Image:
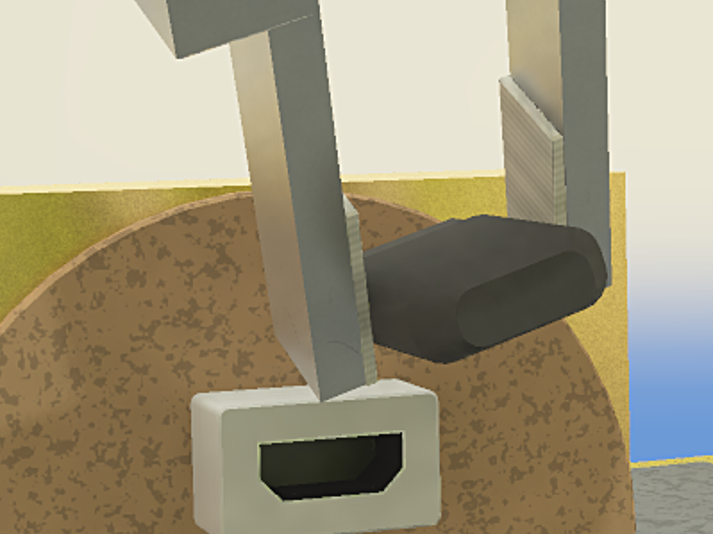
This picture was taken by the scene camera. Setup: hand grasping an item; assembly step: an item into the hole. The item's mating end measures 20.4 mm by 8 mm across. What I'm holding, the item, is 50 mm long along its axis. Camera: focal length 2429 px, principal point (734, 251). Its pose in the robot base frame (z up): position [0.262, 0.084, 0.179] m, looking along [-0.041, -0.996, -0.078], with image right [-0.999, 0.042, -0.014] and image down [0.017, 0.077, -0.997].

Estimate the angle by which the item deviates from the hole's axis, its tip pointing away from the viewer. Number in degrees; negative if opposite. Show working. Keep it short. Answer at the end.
Tip at (395, 269)
50 mm back along its center line: (525, 298)
If it were straight, that would be at (525, 298)
The difference has a component of 0.0 px toward the viewer
At about 7.65 px/mm, that's 0.0 / 7.65 = 0.0 mm
Its tail end leans asin(0.0 / 50) = 0° that way
Answer: 0
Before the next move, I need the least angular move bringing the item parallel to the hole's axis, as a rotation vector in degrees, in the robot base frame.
[0, 0, 0]
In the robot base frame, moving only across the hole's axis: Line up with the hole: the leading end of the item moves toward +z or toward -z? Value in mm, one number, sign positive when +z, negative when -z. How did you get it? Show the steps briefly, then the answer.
Move toward the bottom of the picture ≈ 29.0 mm, along [0.35, 0.15, -0.92]
Move away from the viewer ≈ 1.8 mm, along [-0.85, -0.37, -0.38]
z: 29.0 × -0.92 + 1.8 × -0.38 = -27.4 mm
Answer: -27.4
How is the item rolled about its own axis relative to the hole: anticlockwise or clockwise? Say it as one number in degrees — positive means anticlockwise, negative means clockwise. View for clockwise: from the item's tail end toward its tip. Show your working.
Across its tip, its midline runs from (386, 242) to (404, 296)
Matched to the hole, that would run from (394, 240) to (396, 297)
So it's rolled about 18° anticlockwise
Answer: +18
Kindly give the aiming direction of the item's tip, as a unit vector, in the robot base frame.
[0.40, -0.92, 0.00]
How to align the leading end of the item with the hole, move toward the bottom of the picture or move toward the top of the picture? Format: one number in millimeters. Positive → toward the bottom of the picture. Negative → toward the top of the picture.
+29.0
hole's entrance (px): (332, 467)
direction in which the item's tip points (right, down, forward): [-0.44, -0.06, 0.90]
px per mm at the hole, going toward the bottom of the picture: 7.2
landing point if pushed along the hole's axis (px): (392, 268)
